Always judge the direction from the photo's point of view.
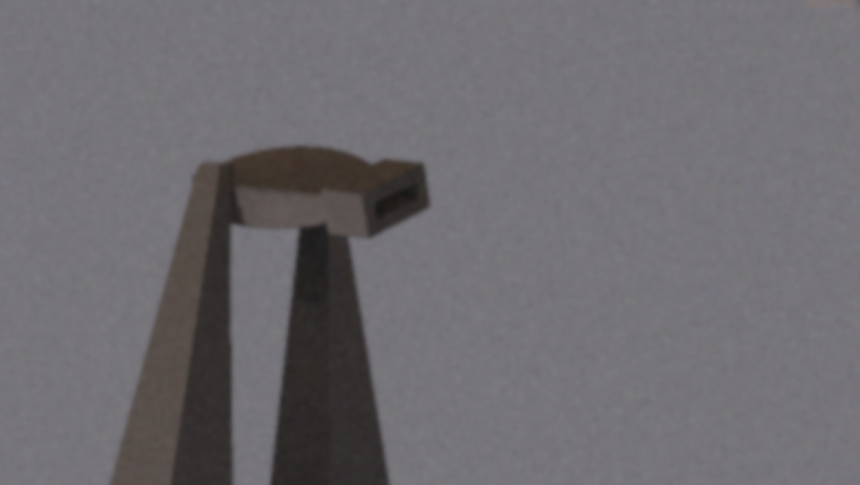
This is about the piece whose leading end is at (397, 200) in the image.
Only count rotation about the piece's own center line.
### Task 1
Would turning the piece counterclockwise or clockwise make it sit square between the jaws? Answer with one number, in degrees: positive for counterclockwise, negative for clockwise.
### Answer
-18
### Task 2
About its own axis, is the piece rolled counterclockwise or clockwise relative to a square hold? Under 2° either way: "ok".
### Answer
Counterclockwise
